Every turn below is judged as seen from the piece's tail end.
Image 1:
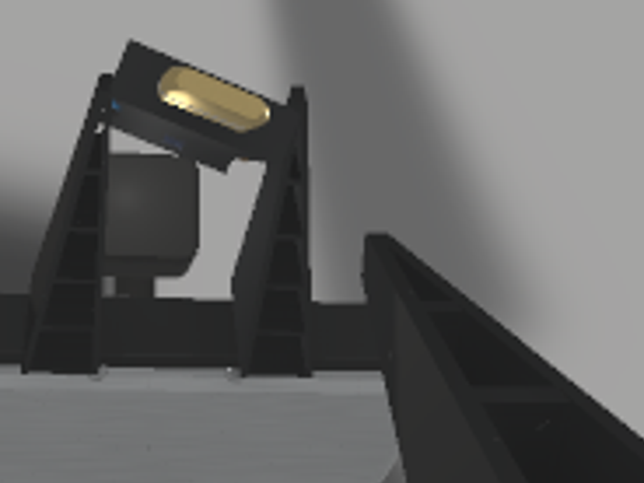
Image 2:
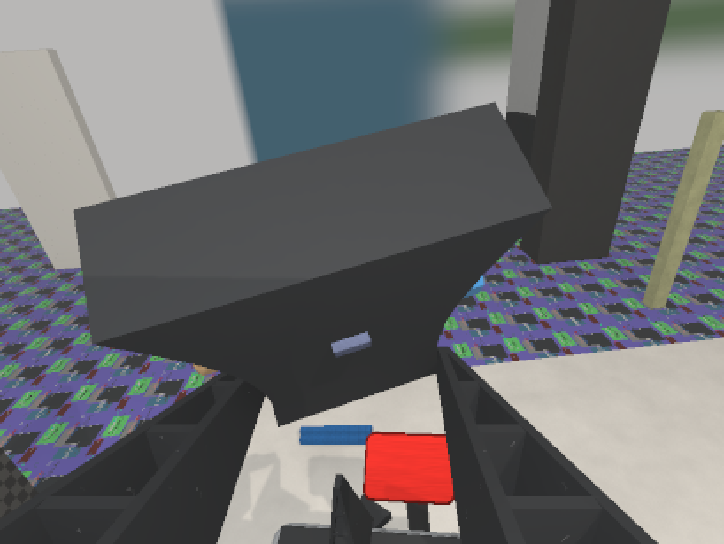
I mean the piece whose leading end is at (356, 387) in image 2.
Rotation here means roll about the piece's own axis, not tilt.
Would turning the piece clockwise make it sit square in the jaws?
Yes
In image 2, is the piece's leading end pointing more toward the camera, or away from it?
Away
